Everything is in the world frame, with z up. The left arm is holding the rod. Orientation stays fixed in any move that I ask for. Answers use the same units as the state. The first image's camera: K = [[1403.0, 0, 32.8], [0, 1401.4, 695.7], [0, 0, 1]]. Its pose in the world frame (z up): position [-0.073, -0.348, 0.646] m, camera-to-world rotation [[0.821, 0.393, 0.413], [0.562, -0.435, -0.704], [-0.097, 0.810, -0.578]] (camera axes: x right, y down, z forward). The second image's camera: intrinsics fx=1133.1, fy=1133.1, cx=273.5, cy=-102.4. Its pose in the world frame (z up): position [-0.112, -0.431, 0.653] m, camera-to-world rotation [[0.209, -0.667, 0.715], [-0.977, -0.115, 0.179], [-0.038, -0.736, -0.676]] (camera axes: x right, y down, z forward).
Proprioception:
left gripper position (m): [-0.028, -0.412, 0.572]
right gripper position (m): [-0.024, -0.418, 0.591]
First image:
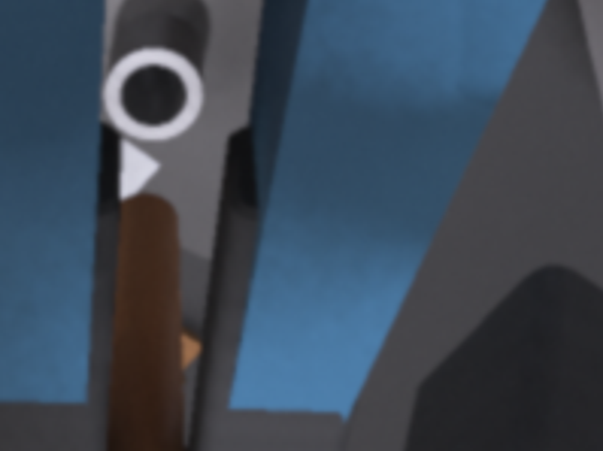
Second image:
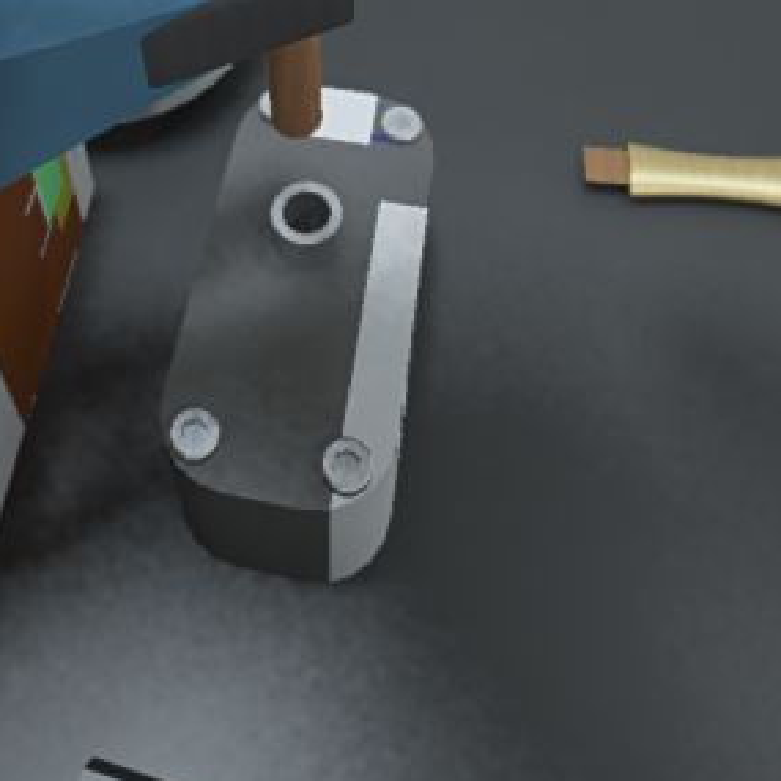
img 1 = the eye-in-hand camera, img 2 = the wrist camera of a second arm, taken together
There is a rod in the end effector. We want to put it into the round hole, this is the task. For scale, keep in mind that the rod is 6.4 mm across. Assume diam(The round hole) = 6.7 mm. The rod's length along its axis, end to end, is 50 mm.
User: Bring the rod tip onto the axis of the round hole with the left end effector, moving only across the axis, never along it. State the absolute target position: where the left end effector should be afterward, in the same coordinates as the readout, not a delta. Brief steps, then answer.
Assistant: Now at [-0.028, -0.412, 0.572]
Move by [0.000, -0.001, 0.000]
x: -0.028 + 0.000 = -0.028
y: -0.412 - 0.001 = -0.413
z: 0.572 + 0.000 = 0.572
Answer: [-0.028, -0.413, 0.572]

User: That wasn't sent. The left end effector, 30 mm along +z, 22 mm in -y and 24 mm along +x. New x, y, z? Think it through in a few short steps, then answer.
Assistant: Now at [-0.028, -0.412, 0.572]
Move by [0.024, -0.022, 0.030]
x: -0.028 + 0.024 = -0.004
y: -0.412 - 0.022 = -0.434
z: 0.572 + 0.030 = 0.602
Answer: [-0.004, -0.434, 0.602]
